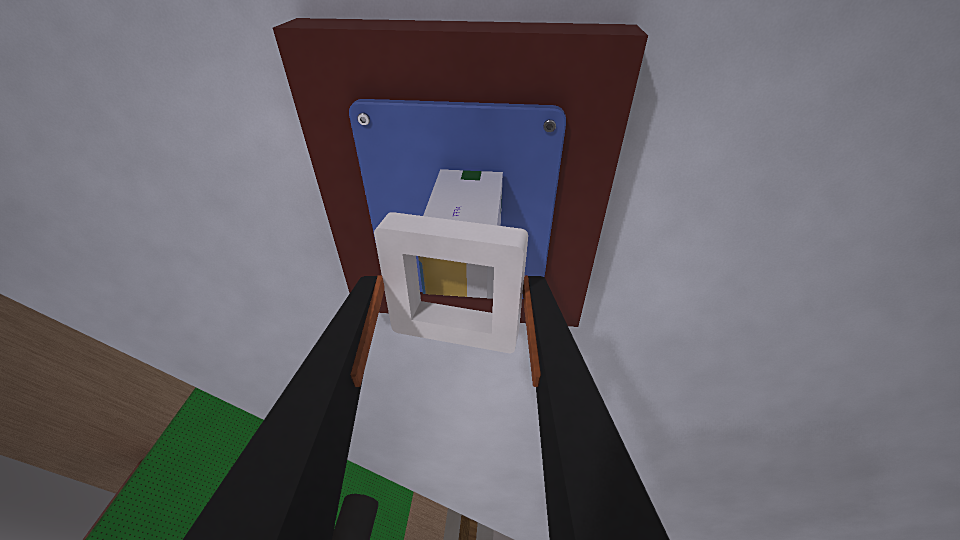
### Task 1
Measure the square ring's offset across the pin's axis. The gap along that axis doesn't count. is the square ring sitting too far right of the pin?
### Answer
yes

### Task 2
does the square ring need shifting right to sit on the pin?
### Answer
no

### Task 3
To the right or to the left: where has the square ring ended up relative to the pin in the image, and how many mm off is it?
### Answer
To the right, 0.7 mm

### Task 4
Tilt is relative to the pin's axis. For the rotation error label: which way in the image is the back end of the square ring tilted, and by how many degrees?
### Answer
Left, 8°

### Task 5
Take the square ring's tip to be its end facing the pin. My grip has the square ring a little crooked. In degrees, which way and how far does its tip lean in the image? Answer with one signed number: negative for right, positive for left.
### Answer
-8°

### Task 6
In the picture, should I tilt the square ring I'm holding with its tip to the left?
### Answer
Yes

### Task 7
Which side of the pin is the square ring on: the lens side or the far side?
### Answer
the lens side

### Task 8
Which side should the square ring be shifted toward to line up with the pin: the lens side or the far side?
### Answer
the far side
